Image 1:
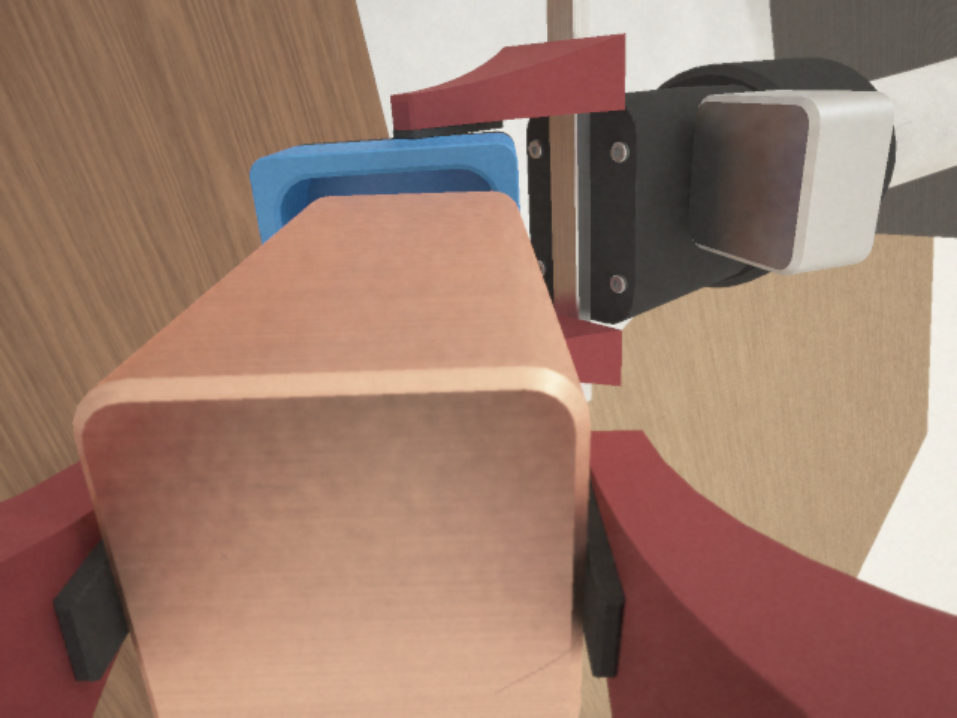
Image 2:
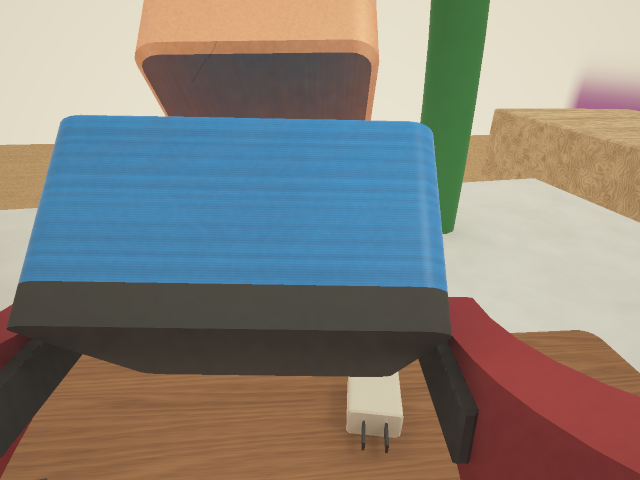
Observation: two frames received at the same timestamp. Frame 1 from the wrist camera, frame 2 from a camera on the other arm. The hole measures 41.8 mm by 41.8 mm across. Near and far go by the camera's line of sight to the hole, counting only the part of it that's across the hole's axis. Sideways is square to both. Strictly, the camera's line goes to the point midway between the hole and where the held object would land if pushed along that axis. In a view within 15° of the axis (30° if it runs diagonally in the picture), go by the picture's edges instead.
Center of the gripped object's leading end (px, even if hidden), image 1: (417, 296)
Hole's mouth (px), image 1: (394, 282)
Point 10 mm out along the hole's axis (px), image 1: (387, 297)
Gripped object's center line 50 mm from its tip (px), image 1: (387, 429)
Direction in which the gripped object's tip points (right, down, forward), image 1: [-0.01, -0.38, 0.92]
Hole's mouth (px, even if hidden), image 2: (263, 202)
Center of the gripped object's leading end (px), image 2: (268, 122)
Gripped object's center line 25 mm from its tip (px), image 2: (273, 12)
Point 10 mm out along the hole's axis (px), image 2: (266, 155)
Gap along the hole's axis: 13 mm
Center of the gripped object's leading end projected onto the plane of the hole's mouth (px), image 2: (264, 186)
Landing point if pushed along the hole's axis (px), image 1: (425, 277)
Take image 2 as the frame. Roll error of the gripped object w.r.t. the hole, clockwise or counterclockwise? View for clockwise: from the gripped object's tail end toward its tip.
Clockwise
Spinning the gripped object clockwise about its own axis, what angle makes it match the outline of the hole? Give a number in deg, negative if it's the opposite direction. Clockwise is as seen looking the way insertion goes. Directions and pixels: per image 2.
-2
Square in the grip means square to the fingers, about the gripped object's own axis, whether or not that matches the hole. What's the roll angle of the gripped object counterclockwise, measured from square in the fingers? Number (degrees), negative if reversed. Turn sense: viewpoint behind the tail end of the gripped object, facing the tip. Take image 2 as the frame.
+2
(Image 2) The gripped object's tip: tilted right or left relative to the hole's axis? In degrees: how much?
Right, 1 deg
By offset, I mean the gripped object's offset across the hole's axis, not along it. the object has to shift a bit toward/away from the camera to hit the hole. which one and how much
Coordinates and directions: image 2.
away, 6 mm
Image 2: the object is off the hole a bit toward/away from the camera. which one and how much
toward, 6 mm
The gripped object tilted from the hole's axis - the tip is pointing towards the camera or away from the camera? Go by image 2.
Away
